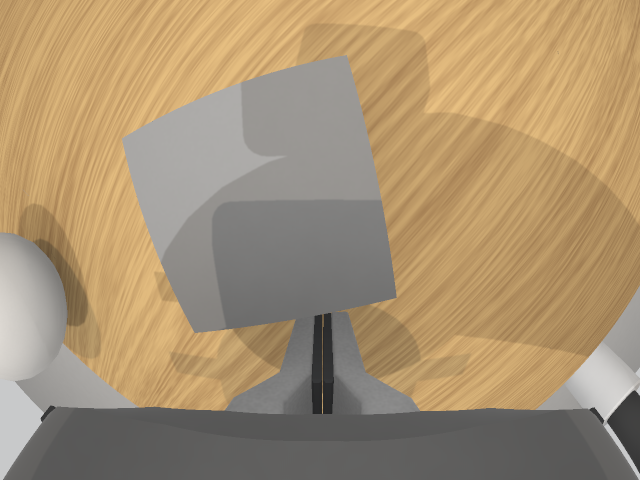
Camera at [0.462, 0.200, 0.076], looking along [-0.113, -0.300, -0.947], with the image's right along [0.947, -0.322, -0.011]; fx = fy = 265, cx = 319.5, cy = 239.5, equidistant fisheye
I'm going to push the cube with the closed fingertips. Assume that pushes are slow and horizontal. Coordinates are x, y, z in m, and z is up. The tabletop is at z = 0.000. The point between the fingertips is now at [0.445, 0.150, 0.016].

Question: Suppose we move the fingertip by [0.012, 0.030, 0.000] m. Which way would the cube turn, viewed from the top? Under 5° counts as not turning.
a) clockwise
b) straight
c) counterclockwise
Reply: c

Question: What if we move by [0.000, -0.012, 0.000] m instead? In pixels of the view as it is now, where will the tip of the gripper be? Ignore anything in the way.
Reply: [335, 370]
